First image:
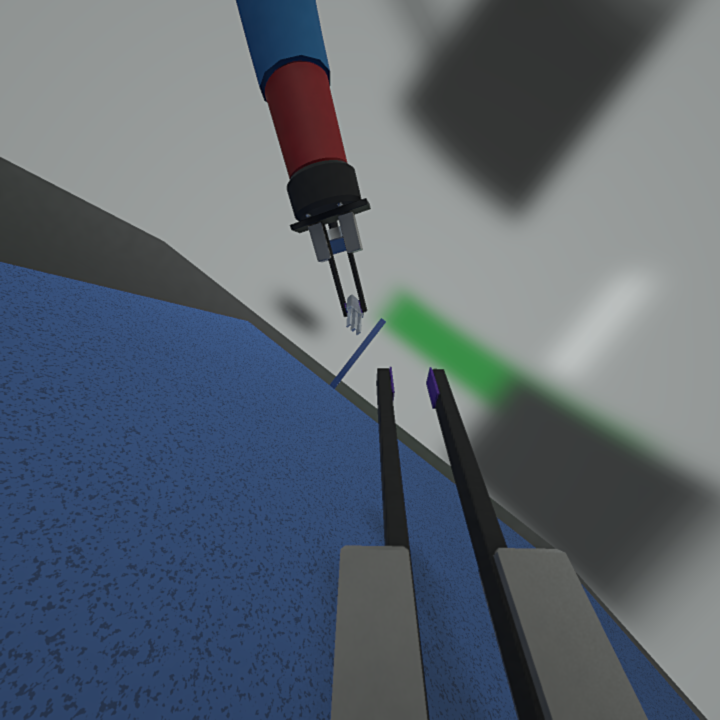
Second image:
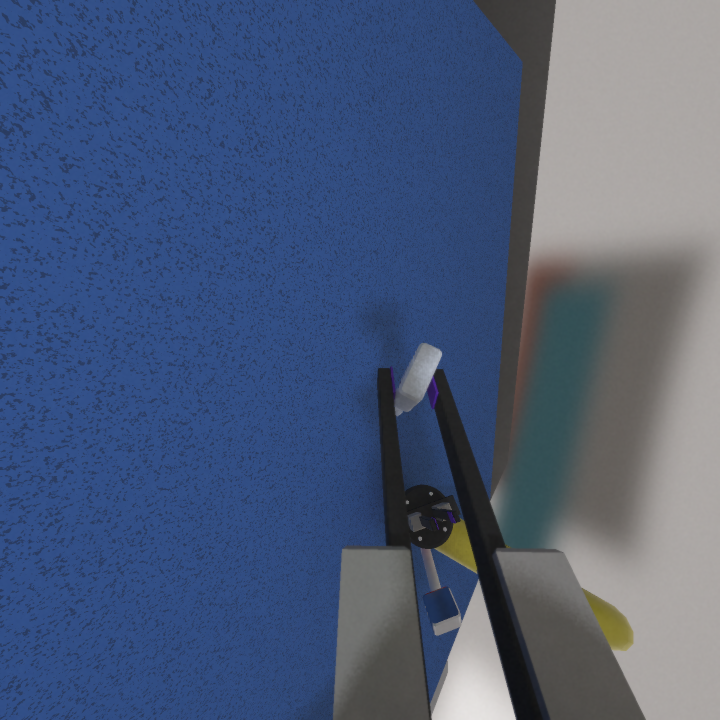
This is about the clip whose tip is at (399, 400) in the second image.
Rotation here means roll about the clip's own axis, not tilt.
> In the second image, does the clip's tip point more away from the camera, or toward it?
Away
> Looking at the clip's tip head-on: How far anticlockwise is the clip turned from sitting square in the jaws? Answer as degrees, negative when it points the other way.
+26.8
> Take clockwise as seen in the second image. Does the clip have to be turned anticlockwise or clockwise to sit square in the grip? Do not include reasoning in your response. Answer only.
Anticlockwise
